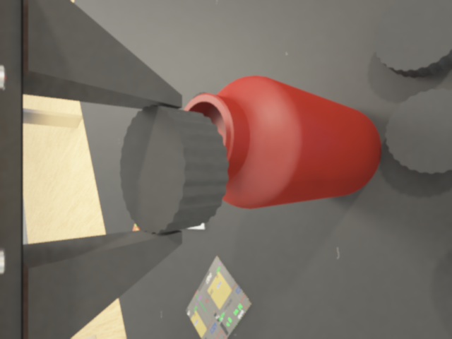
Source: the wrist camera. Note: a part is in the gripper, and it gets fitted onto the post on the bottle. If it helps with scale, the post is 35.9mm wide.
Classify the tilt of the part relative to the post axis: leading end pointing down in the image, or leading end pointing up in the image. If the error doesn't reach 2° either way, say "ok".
ok

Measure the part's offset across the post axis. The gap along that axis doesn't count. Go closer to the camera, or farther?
Farther.

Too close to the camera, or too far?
Too close.

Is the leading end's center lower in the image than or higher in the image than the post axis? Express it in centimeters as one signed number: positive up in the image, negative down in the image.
-1.19

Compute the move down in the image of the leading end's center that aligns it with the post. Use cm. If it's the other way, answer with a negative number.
-1.19
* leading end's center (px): (188, 169)
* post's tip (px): (200, 138)
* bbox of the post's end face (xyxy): [175, 94, 230, 181]
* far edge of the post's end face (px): (175, 138)
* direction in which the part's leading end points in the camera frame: [0.72, 0.00, 0.70]
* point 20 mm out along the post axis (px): (155, 134)
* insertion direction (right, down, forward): [0.72, 0.00, 0.70]
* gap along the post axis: 0.88 cm
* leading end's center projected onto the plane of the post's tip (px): (207, 169)
